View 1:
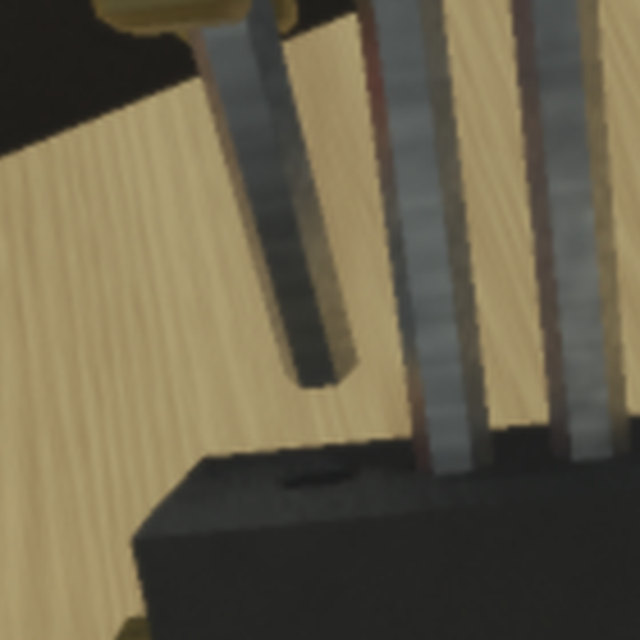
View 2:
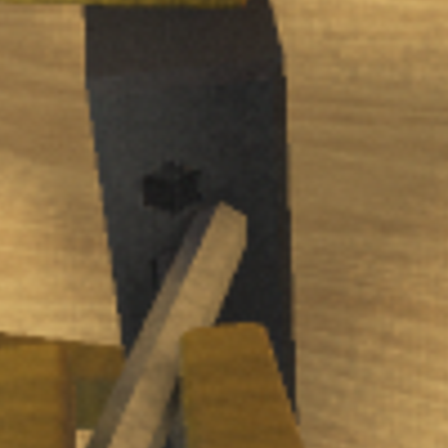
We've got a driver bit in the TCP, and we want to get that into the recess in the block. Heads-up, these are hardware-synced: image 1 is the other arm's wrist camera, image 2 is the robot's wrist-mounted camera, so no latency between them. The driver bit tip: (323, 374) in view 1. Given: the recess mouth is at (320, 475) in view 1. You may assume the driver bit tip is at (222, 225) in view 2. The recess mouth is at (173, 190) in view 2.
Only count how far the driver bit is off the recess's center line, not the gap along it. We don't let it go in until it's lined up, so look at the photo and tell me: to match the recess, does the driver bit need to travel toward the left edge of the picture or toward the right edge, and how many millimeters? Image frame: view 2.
Toward the left edge, 4 mm

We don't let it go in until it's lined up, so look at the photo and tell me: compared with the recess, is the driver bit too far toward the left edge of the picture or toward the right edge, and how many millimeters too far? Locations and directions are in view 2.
Toward the right edge, 4 mm

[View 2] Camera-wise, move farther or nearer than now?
Nearer

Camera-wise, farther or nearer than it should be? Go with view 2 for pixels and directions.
Farther

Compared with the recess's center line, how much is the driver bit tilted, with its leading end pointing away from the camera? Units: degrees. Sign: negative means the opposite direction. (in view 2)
3

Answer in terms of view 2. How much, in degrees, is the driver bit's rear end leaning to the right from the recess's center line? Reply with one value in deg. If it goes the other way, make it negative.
-17

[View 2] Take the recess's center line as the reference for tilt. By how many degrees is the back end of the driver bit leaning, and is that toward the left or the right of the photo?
17°, toward the left.
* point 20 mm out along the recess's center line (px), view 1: (264, 127)
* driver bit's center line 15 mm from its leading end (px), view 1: (259, 132)
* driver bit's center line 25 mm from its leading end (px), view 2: (141, 410)
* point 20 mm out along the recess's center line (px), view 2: (187, 331)
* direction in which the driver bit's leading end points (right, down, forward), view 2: [0.26, -0.63, 0.73]
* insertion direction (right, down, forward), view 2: [-0.04, -0.67, 0.74]
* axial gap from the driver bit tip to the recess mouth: 0.5 cm
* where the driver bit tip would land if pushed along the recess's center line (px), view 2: (217, 190)
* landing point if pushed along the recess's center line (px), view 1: (336, 460)

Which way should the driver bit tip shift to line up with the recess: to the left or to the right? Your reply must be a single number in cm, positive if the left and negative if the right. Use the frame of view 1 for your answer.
0.1

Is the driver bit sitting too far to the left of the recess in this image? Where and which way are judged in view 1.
No

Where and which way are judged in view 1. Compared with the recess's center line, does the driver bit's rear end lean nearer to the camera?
yes

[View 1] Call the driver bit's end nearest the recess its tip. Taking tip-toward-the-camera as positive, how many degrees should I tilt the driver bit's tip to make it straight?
17 degrees
